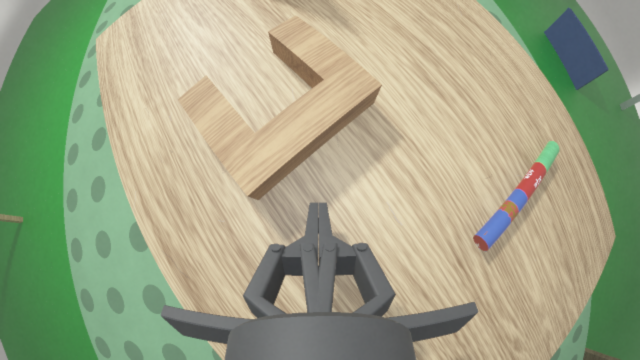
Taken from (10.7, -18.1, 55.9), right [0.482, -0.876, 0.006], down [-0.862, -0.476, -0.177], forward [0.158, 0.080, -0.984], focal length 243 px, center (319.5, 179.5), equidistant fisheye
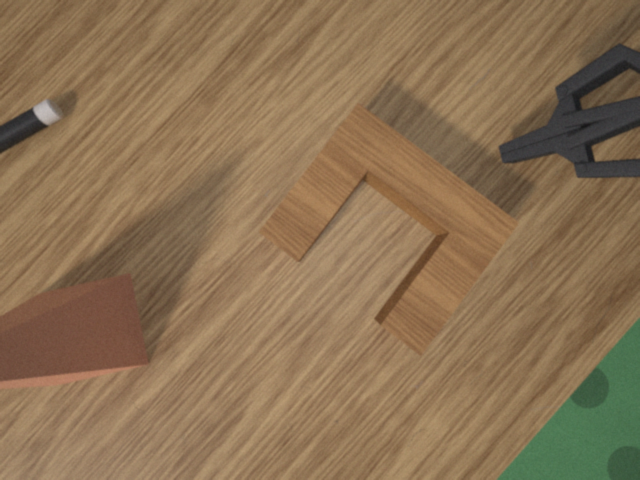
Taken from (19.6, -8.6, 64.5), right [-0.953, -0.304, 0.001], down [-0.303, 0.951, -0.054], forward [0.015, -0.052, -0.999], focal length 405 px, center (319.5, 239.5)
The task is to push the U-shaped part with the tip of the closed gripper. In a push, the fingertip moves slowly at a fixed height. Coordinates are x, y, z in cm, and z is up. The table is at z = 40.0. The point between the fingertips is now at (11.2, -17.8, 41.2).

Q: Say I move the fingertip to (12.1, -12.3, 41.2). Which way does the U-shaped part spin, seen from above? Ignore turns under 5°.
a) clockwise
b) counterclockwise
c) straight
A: a
